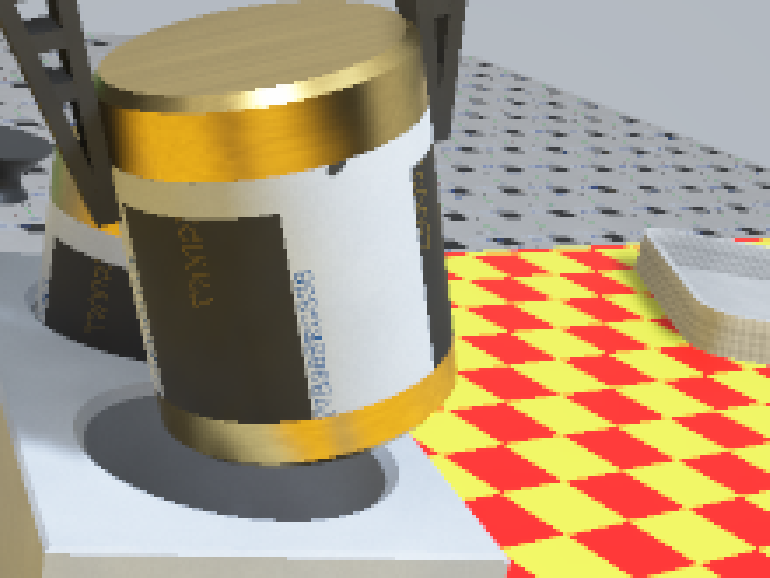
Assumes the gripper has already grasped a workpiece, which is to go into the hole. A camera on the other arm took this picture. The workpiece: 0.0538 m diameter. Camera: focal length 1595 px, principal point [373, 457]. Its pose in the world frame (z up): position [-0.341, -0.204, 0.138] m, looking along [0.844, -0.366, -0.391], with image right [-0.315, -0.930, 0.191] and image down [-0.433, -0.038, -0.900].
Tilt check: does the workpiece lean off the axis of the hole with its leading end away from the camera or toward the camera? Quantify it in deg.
away, 7 degrees

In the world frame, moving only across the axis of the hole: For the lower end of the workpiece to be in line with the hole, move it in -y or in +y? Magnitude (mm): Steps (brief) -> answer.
Move right ≈ -11.0 mm, along [-0.33, -0.94, 0.00]
Move away from the camera ≈ -3.4 mm, along [0.94, -0.33, 0.00]
y: -11.0 × -0.94 + -3.4 × -0.33 = 11.5 mm
So: +y, 11.5 mm

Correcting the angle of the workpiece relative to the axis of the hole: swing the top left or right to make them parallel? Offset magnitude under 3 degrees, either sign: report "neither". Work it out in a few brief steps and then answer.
Leading end at [310, 395]
50 mm back along its center line: [266, 128]
If it were straight, that would be at [362, 122]
The difference has a component of 93.1 px left
At about 6.04 px/mm, that's 93.1 / 6.04 = 15.4 mm
Its top leans asin(15.4 / 50) = 18° that way, so its leading end points right
So: right

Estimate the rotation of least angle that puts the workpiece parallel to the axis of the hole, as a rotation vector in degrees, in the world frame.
[19, 1, 0]

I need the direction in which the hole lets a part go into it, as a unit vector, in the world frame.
[0.00, 0.00, -1.00]
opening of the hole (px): [238, 444]
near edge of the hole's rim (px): [223, 509]
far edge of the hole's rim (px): [251, 390]
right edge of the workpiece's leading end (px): [447, 382]
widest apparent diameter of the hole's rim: 307 px
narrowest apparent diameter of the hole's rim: 122 px
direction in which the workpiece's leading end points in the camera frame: [0.12, 0.86, 0.50]
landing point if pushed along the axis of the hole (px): [300, 448]
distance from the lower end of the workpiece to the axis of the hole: 11.5 mm
